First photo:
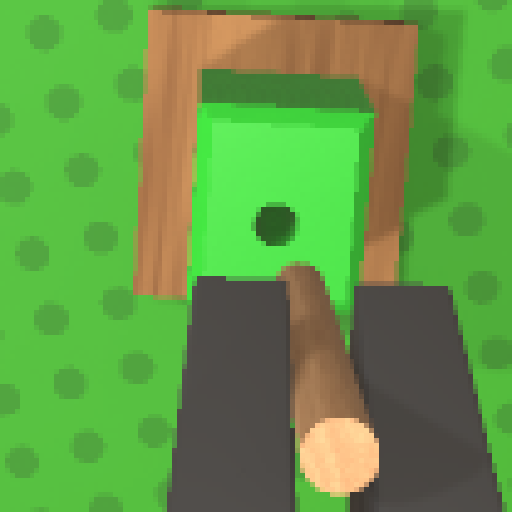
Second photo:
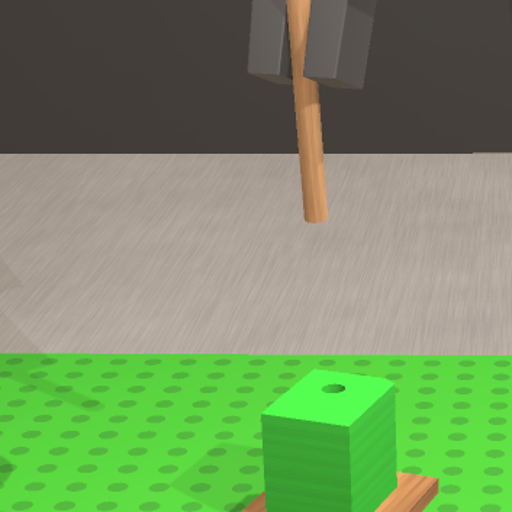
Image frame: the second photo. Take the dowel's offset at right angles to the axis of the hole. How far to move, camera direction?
4 mm away from the camera.
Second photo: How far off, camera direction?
4 mm too close to the camera.
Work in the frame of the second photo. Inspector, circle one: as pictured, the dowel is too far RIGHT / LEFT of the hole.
Left
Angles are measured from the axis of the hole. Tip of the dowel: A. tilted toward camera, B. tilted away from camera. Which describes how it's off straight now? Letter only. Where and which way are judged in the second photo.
B
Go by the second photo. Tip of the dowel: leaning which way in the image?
Right
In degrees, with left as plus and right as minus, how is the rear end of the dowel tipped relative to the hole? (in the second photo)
+2°
